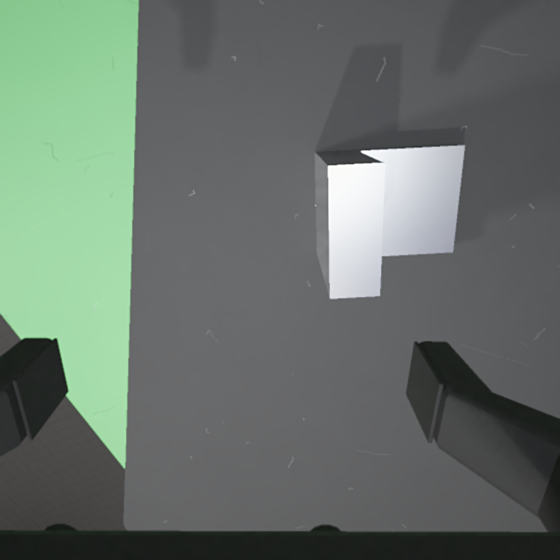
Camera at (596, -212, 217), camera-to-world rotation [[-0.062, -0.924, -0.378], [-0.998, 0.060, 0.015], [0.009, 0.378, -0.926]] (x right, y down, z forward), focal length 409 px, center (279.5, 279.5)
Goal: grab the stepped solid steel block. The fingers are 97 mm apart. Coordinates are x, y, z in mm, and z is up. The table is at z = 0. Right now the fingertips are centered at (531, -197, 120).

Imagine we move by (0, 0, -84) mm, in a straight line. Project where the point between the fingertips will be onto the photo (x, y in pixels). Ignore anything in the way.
(253, 264)

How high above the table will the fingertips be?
36 mm

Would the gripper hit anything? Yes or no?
Yes
